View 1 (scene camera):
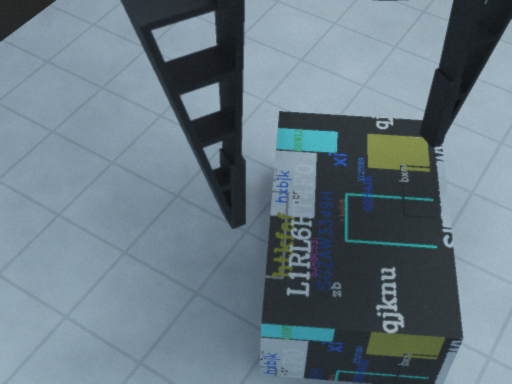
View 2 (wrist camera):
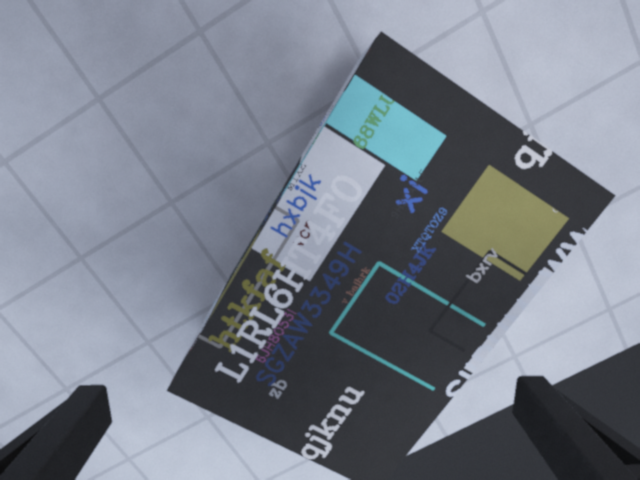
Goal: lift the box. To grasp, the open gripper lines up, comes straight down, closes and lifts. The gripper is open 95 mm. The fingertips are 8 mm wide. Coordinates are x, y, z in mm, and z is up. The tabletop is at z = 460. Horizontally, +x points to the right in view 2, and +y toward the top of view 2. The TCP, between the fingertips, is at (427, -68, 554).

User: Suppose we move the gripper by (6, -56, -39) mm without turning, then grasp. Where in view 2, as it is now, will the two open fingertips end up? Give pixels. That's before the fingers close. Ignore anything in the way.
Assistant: (198, 464) and (461, 458)

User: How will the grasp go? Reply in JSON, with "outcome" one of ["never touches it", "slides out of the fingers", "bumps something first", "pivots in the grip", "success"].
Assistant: {"outcome": "never touches it"}

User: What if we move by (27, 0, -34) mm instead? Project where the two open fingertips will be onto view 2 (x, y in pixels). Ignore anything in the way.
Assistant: (246, 332) and (548, 326)

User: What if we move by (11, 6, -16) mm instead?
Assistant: (177, 345) and (529, 339)

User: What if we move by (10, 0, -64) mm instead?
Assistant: (212, 293) and (461, 289)

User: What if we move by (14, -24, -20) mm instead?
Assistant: (201, 430) and (520, 422)

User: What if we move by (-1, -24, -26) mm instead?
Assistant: (156, 413) and (461, 406)

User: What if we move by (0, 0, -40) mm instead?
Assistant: (166, 323) and (457, 318)
